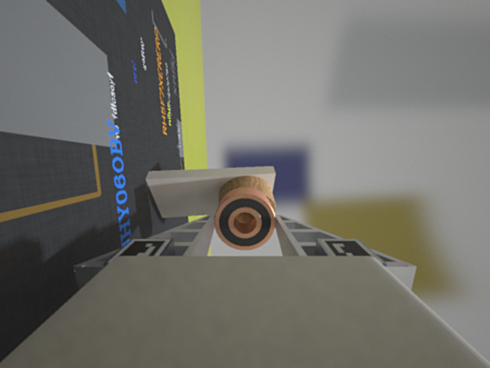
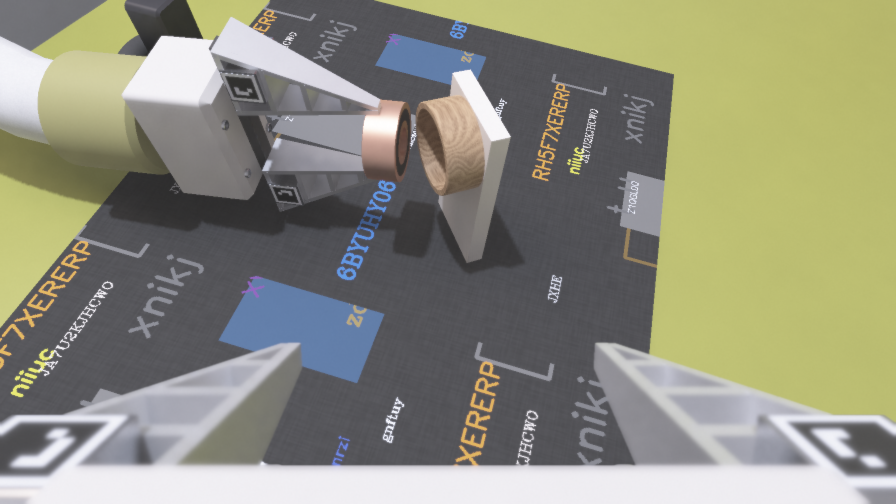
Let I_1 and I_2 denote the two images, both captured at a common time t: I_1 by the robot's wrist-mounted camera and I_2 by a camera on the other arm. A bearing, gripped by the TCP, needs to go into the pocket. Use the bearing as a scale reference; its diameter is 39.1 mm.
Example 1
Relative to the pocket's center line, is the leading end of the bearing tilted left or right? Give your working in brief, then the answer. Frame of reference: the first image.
Leading end at (245, 213)
10 mm back along its center line: (245, 219)
If it were straight, that would be at (246, 225)
The difference has a component of 0.6 px left
At about 1.49 px/mm, that's 0.6 / 1.49 = 0.4 mm
Its tail end leans asin(0.4 / 10) = 2° that way, so its leading end points right
So: right

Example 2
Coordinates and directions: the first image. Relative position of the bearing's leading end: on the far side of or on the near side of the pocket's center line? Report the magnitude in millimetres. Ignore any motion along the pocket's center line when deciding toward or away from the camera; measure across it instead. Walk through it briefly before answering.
The first image: leading end at (245, 213), pocket at (247, 212)
The second image: leading end at (403, 142), pocket at (430, 150)
Let g be the gap along the axis, d the offset away from the first image's camera, and s the offset to the right in the first image
s ≈ -2.0 mm
In the first image it looks 0.7 mm out along the axis: 0.79 g + 0.62 d + 0.01 s = 0.7
In the second image it looks 12.5 mm out along the axis: 0.96 g - 0.21 d - 0.19 s = 12.5
Solving: g = 10.1 mm, d = -11.7 mm
So: 11.7 mm to the near side

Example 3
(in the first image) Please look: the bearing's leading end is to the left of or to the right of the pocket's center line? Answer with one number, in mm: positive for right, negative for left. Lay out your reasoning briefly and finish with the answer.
Leading end at (245, 213), pocket at (247, 212)
Gap along the axis ≈ 10.1 mm
Pushed straight in, it lands at (243, 203)
Its miss has a component of 2.6 px left
Scale that way ≈ 1.29 px/mm
Offset = 2.6 / 1.29 = 2.0 mm
So: -2.0

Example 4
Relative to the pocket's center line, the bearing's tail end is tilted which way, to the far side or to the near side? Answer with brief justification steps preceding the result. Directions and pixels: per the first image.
If it were straight, the bearing would be seen about 52° from end-on
It's seen about 22° from end-on
Its tail end leans 52 - 22 = 30° to the near side, so its leading end points to the far side
So: near side
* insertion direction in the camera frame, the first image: [-0.10, -0.68, 0.72]
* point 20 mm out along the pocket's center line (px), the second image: (391, 158)
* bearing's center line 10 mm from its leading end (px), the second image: (383, 140)
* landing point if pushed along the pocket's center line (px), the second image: (422, 138)
